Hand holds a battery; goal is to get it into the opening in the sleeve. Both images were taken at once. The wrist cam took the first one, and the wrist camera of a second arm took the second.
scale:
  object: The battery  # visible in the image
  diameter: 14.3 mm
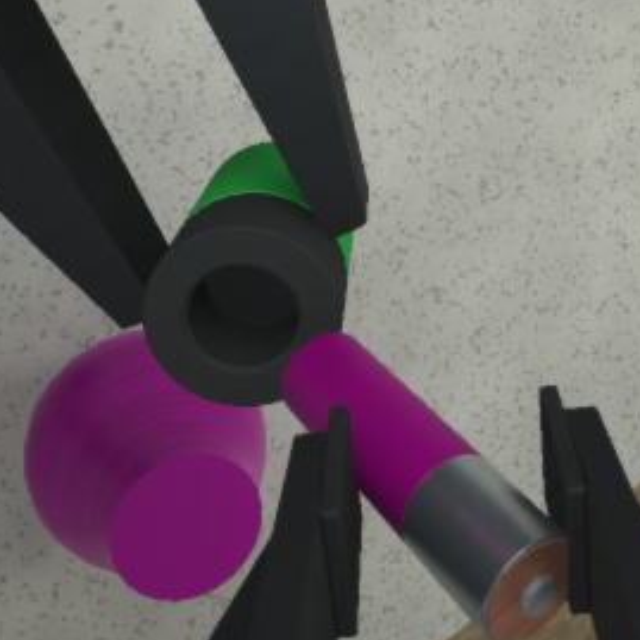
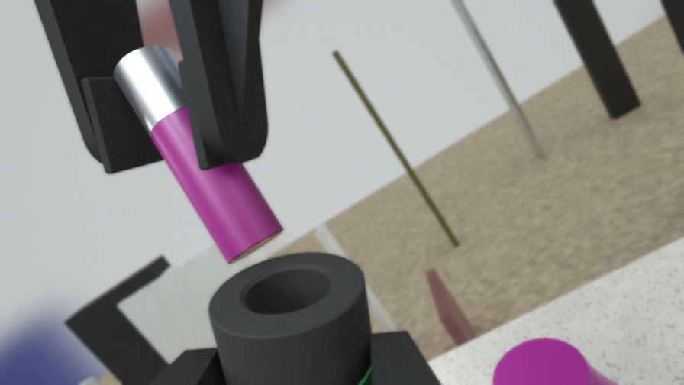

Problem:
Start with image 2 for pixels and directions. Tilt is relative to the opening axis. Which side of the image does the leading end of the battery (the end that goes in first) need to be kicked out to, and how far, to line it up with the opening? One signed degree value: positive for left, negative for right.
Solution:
20°
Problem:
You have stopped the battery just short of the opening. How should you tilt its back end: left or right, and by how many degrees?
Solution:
Right, 20°
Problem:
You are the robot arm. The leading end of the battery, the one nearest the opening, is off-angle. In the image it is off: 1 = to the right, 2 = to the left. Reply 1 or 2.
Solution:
1
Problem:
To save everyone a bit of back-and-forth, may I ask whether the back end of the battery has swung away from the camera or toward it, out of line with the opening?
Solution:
Away
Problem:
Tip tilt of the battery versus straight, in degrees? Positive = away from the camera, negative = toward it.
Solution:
-26°
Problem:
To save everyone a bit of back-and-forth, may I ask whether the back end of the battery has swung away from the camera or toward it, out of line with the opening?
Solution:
Away
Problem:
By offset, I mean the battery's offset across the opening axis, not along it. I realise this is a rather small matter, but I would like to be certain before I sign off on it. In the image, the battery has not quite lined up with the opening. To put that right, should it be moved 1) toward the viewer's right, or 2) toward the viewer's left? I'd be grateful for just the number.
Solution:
1
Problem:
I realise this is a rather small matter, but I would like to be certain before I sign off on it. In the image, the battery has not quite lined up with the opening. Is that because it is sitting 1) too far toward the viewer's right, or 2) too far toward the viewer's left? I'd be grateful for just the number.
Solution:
2
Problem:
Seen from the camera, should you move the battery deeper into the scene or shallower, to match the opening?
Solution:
Shallower
